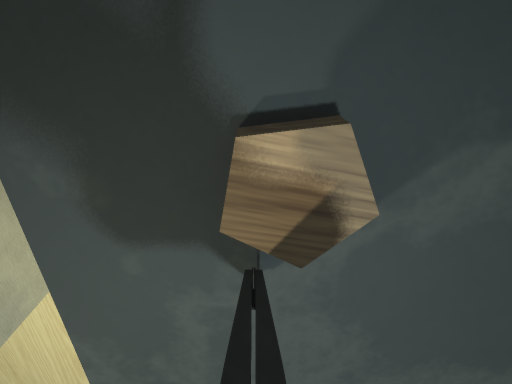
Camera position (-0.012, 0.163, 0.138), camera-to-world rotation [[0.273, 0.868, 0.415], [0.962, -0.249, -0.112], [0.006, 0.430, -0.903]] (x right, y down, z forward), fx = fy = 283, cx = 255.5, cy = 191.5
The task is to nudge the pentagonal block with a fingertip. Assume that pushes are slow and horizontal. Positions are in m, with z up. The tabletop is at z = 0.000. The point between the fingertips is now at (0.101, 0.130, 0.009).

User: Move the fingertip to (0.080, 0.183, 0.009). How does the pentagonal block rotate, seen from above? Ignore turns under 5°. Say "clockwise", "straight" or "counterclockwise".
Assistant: counterclockwise
